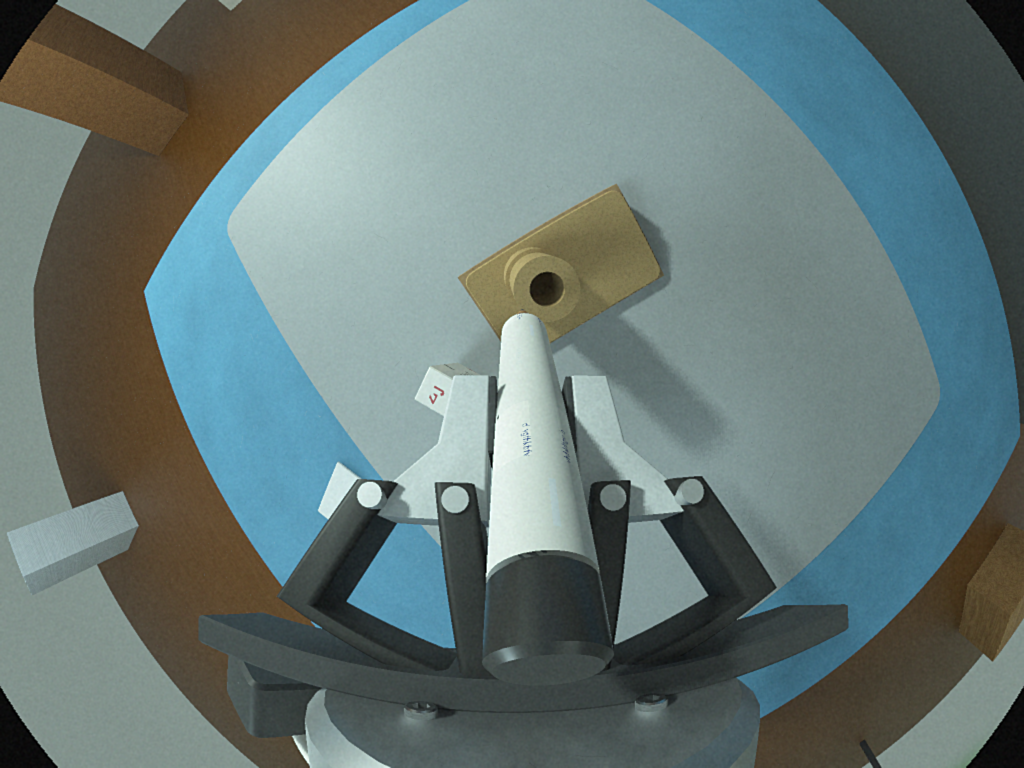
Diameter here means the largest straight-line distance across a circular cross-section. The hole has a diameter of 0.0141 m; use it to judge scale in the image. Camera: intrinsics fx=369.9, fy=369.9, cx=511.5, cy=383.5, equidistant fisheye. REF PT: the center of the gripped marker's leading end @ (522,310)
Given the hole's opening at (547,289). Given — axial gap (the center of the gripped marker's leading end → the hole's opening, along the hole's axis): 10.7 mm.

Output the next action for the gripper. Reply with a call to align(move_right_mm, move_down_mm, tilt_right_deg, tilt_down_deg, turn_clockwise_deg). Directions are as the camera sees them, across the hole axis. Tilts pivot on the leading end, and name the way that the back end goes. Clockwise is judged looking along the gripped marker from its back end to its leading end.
align(10.7, -6.5, 3, -6, 0)
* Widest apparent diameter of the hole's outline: 36 px
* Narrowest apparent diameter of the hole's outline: 35 px
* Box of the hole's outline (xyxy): [529, 271, 564, 306]
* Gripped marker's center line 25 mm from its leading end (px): (524,335)
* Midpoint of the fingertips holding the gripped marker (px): (529,389)
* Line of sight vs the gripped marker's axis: 17 degrees
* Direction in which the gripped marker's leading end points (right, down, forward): [0.00, -0.48, 0.88]
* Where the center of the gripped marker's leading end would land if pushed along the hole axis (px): (520,305)
